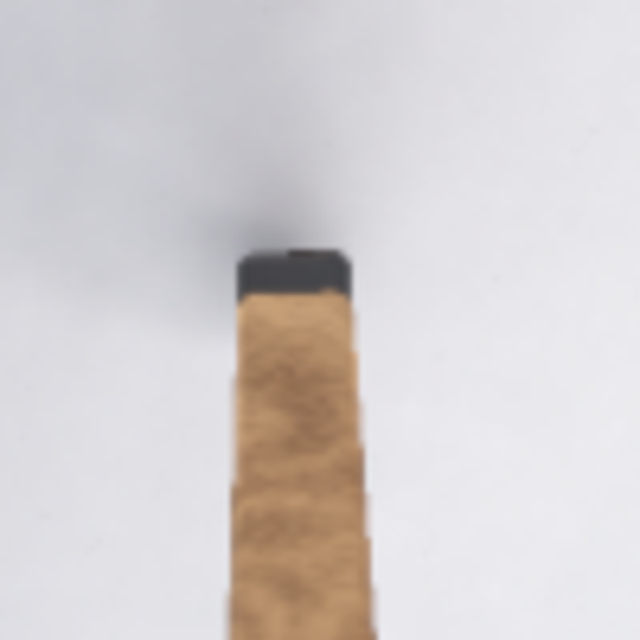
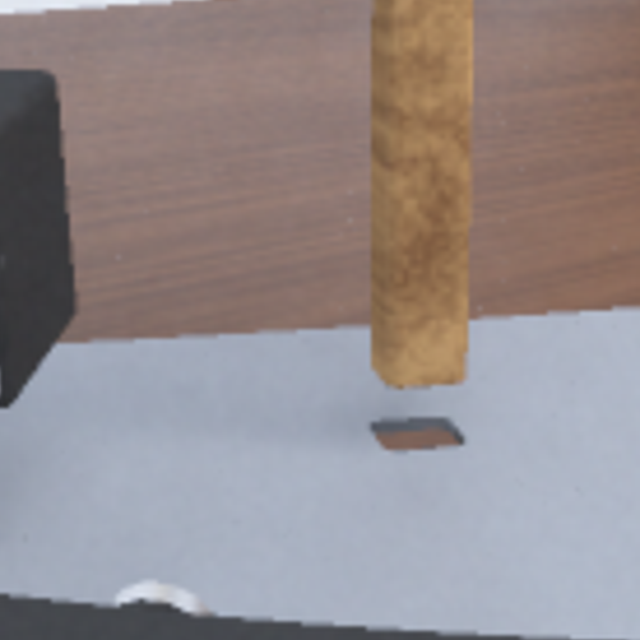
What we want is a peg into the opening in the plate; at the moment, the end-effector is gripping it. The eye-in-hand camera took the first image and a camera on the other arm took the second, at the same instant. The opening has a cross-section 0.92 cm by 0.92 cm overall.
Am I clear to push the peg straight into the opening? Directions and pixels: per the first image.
Yes. It's lined up and straight, so push it straight in.
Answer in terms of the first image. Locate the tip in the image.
(296, 346)
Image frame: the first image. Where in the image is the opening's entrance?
(294, 305)
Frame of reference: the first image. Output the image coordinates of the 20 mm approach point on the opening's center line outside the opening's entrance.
(298, 431)
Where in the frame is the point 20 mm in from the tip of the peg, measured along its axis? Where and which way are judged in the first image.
(298, 481)
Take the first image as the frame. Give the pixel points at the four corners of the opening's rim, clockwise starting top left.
(234, 253), (352, 249), (353, 356), (239, 360)
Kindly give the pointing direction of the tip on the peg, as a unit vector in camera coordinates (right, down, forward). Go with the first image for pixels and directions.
[0.01, -0.66, 0.75]
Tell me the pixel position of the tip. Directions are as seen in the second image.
(417, 373)
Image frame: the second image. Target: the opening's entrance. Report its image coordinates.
(417, 433)
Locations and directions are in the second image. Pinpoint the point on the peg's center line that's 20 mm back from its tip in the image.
(419, 188)
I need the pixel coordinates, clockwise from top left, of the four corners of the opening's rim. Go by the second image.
(365, 421), (446, 415), (471, 445), (385, 452)
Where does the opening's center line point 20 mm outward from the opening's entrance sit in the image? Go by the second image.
(419, 253)
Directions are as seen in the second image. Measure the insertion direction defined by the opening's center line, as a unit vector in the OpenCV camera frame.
[-0.03, 0.98, 0.20]
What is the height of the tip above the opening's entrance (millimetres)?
6.8
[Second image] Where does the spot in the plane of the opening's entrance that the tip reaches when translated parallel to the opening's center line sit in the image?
(417, 433)
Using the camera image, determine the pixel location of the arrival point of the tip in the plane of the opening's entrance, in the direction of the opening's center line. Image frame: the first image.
(294, 305)
